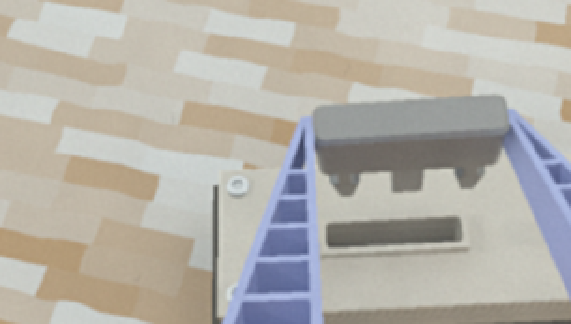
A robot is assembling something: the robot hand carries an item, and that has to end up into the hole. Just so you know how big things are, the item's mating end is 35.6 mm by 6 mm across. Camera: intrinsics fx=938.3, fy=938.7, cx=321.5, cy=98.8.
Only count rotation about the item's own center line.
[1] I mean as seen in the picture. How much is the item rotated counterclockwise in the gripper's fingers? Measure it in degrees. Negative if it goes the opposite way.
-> 0
